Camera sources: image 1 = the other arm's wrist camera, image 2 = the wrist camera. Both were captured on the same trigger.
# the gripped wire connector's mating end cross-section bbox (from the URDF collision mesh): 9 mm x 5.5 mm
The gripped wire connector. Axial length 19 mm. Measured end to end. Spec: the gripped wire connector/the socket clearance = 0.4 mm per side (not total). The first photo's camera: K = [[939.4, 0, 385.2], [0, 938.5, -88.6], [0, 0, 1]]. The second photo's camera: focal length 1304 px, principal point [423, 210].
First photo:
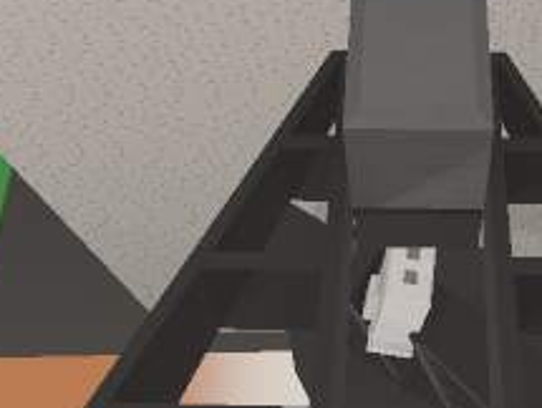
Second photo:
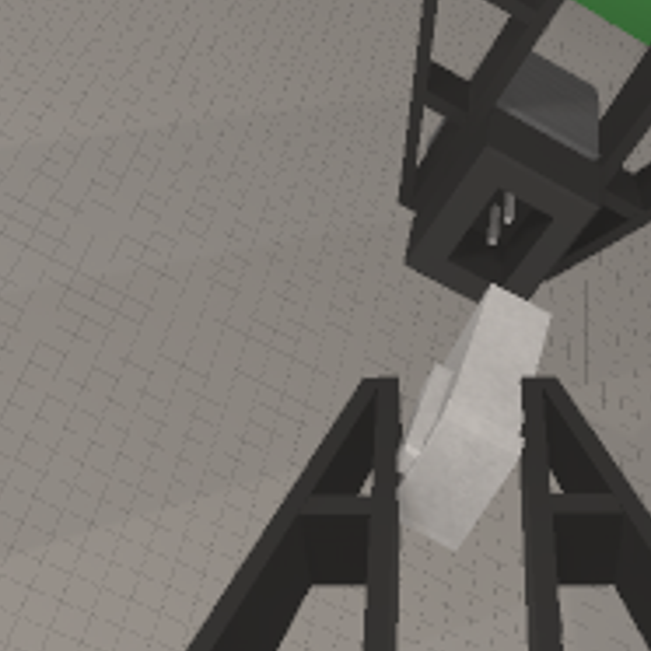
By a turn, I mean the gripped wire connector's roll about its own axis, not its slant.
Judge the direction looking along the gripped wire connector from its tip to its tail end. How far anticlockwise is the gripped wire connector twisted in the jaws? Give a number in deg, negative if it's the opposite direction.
26
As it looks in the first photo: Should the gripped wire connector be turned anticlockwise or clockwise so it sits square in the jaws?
clockwise
